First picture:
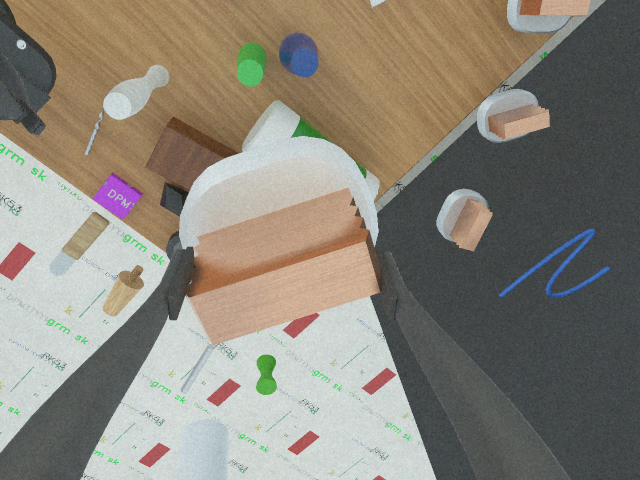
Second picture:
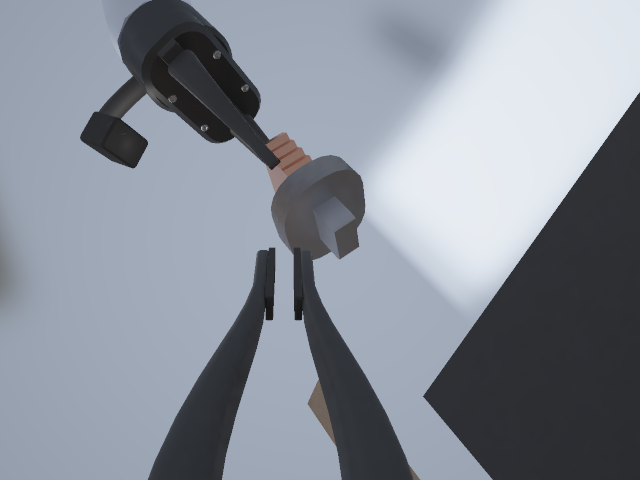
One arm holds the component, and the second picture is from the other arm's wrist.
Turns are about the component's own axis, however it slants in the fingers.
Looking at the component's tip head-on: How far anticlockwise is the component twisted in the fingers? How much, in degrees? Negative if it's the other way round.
-19

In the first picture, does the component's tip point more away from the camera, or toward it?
away
